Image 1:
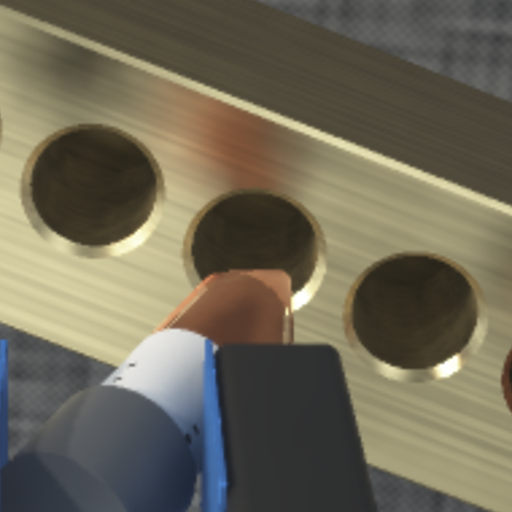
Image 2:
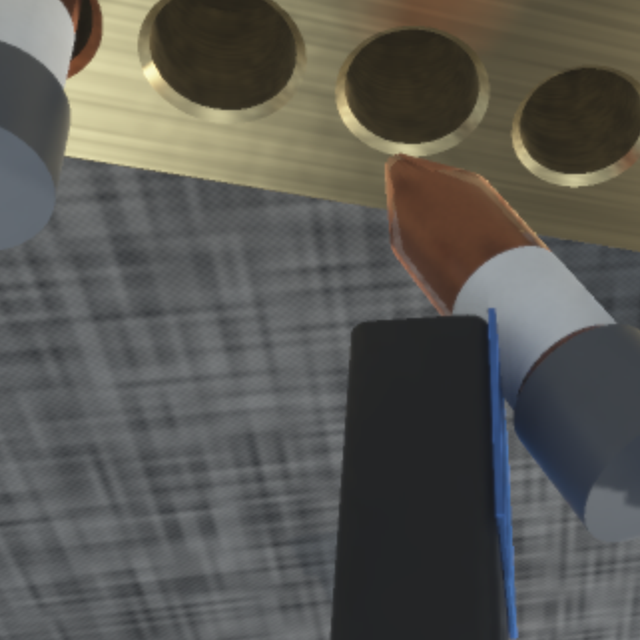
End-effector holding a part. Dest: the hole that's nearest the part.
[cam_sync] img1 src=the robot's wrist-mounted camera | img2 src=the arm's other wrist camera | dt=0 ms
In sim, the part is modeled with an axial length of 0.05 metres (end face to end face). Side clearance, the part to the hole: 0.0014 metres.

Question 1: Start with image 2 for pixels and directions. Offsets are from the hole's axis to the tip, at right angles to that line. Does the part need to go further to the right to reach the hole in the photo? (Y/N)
Y
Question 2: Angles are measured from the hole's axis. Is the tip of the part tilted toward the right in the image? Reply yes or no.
no
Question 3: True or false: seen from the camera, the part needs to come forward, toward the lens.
True
